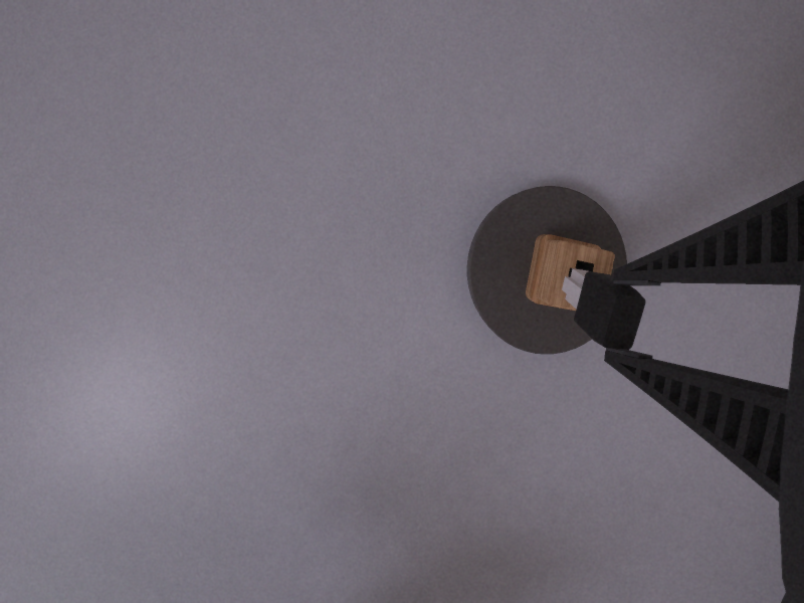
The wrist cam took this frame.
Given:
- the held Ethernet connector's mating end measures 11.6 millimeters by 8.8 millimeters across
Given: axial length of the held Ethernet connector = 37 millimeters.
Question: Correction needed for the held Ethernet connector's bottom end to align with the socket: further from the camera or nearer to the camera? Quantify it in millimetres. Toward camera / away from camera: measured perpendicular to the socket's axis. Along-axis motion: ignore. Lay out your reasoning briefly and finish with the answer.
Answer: Tip at [576, 284], socket at [582, 278]
Gap along the axis ≈ 2.9 mm
Pushed straight in, it lands at [573, 283]
Its miss has a component of 6.8 px nearer to the camera
Scale that way ≈ 2.46 px/mm
Offset = 6.8 / 2.46 = 2.8 mm
Answer: 2.8 mm further

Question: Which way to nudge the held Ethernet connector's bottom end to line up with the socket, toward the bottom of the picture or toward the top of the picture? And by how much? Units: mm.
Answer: 2.9 mm up

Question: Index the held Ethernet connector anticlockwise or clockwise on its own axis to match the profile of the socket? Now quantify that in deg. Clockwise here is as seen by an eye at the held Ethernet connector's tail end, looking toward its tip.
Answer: 2 degrees clockwise

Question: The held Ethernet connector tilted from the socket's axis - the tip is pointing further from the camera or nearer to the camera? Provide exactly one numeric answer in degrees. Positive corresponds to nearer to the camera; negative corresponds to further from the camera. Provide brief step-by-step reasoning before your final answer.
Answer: Tip at [576, 284]
30 mm back along its center line: [614, 314]
If it were straight, that would be at [612, 297]
The difference has a component of 8.0 px further from the camera
At about 2.85 px/mm, that's 8.0 / 2.85 = 2.8 mm
Its tail end leans asin(2.8 / 30) = 5° that way, so its tip points nearer to the camera
Answer: 5
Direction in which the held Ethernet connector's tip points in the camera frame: [-0.05, -0.33, 0.94]
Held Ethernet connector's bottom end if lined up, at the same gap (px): [585, 279]
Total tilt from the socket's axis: 11 degrees
